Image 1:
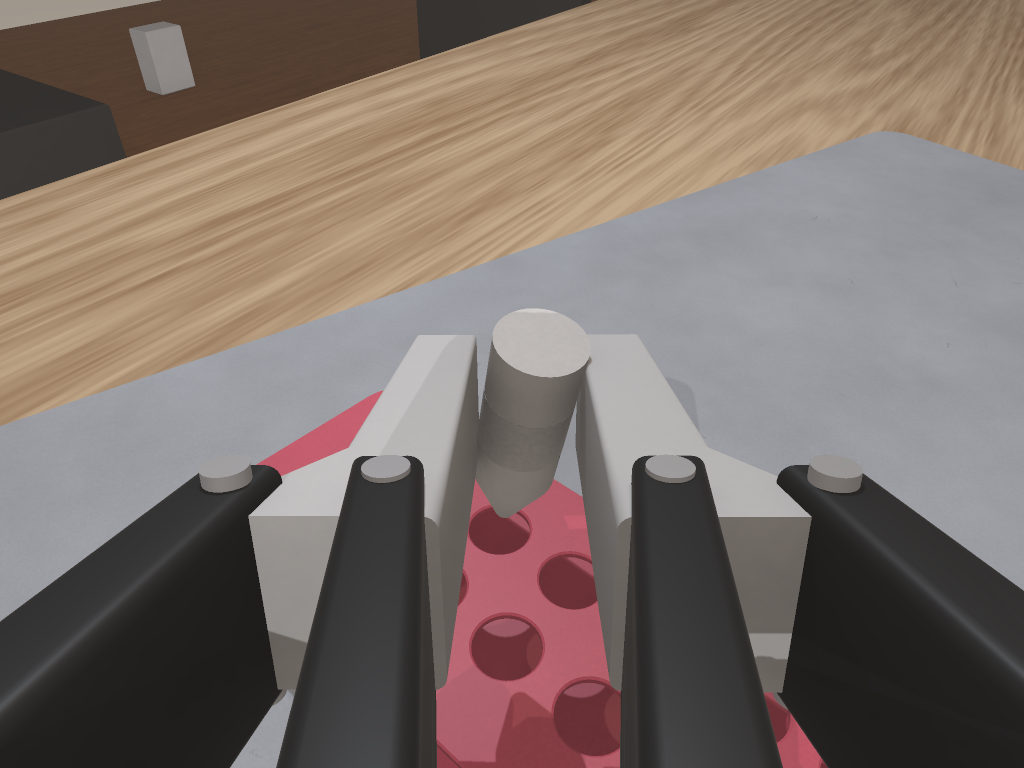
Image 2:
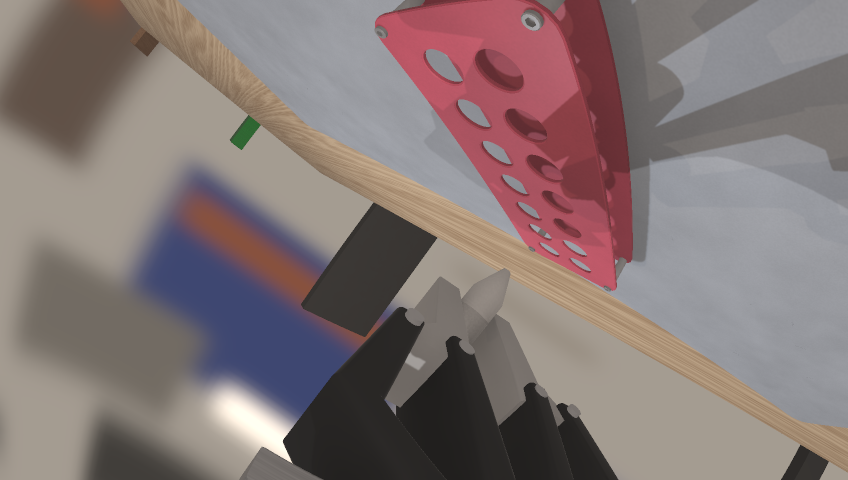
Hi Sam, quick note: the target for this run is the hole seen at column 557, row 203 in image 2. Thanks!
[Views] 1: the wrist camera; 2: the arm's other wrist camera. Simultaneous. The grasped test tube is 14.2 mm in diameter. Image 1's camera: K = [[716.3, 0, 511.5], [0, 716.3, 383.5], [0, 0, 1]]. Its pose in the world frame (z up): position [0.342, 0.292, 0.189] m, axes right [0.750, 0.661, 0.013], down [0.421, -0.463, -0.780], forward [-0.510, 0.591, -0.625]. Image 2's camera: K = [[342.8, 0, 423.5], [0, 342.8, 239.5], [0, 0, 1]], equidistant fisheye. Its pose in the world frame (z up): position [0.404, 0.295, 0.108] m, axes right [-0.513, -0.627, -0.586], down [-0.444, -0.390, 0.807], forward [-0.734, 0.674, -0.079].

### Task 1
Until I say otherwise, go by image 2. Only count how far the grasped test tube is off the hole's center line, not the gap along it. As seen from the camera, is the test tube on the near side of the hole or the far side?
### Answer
far
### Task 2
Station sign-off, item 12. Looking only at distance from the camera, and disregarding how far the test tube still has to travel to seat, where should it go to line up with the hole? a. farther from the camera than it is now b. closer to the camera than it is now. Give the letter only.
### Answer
b
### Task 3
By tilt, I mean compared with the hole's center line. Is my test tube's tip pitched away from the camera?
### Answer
Yes.
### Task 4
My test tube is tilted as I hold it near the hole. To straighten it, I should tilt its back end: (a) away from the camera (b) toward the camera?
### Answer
a
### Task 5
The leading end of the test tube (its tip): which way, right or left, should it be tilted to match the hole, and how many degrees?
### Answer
Left, 4°
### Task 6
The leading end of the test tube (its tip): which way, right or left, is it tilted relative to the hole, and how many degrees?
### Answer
Right, 4°
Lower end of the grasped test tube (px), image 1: [504, 509]
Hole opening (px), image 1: [507, 645]
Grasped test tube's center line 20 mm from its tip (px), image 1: [519, 442]
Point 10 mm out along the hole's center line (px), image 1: [507, 617]
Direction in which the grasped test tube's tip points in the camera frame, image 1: [-0.13, 0.68, 0.72]
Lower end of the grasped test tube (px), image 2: [507, 271]
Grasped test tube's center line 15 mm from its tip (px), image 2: [484, 300]
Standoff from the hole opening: 33 mm
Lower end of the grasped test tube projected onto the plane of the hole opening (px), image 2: [549, 206]
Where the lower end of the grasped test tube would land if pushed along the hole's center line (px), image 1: [503, 612]
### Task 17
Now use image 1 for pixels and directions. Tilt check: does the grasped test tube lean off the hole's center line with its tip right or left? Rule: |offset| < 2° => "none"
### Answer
Left
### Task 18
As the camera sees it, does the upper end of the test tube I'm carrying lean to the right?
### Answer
Yes
